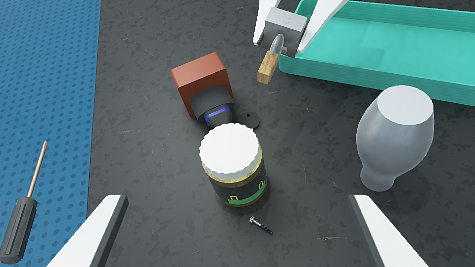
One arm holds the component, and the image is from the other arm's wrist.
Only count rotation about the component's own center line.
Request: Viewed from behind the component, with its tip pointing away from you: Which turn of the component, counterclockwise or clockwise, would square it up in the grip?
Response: Clockwise
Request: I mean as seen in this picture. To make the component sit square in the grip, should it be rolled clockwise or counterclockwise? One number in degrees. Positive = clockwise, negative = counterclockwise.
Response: -12
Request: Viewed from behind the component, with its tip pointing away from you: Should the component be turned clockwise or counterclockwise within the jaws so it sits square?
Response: Clockwise
